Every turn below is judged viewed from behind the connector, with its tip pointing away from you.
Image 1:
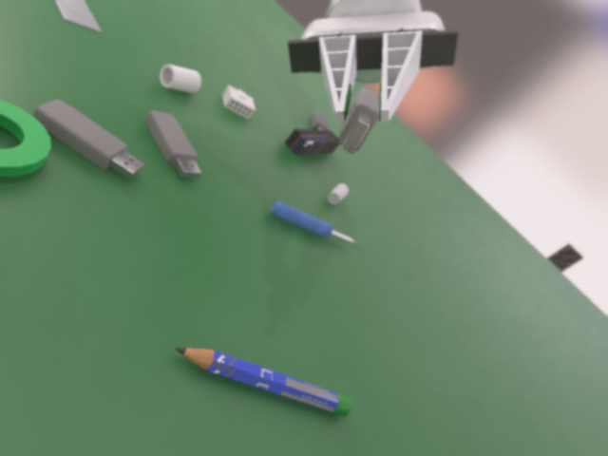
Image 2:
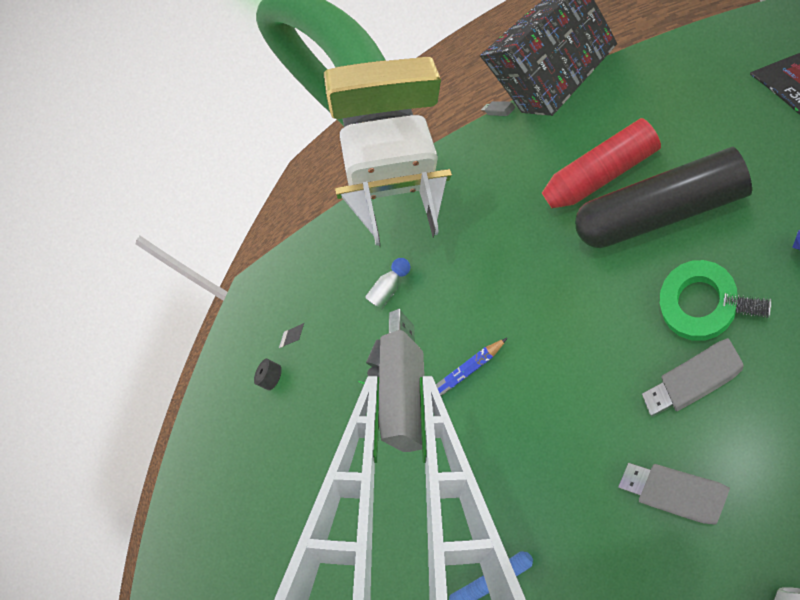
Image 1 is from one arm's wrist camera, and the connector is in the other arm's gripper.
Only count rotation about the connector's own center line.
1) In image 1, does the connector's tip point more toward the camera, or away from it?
Toward
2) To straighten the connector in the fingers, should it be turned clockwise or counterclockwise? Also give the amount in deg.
Clockwise, 30 degrees
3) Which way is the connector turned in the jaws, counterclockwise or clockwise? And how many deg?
Counterclockwise, 30 degrees
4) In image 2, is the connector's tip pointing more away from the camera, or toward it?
Away
